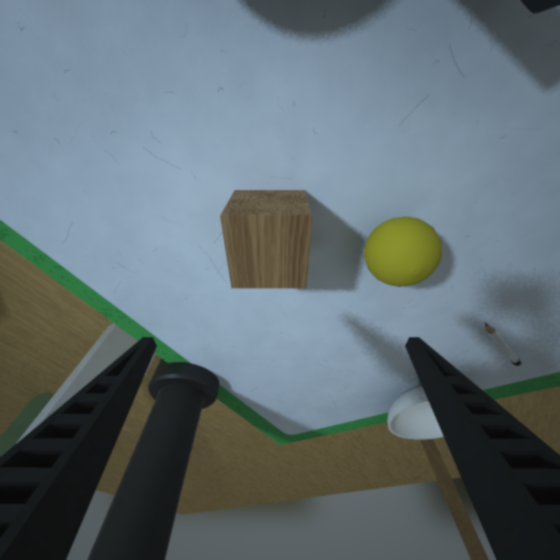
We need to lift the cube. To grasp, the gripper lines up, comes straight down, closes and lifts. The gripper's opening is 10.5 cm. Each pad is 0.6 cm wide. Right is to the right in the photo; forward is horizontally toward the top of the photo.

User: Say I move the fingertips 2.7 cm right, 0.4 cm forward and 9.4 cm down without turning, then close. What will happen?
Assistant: A finger hits the cube on the way in.

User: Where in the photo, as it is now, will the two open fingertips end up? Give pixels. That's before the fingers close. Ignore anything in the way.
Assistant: (245, 235) and (389, 235)

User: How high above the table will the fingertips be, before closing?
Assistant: 2.3 cm

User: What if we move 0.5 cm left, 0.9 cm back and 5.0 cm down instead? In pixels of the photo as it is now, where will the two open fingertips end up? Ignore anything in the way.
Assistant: (186, 285) and (358, 285)

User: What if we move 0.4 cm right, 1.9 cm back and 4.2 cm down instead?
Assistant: (201, 306) and (373, 306)

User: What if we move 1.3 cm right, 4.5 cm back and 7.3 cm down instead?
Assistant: (229, 304) and (364, 304)

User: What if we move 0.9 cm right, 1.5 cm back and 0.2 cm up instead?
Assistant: (183, 365) and (418, 365)

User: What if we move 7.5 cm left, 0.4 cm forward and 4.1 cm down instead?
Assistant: (47, 276) and (238, 276)

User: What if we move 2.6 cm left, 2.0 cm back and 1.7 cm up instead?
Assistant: (88, 407) and (344, 408)

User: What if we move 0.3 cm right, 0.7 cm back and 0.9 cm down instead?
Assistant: (174, 336) and (399, 336)

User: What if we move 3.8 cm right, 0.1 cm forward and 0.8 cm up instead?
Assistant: (242, 356) and (514, 356)
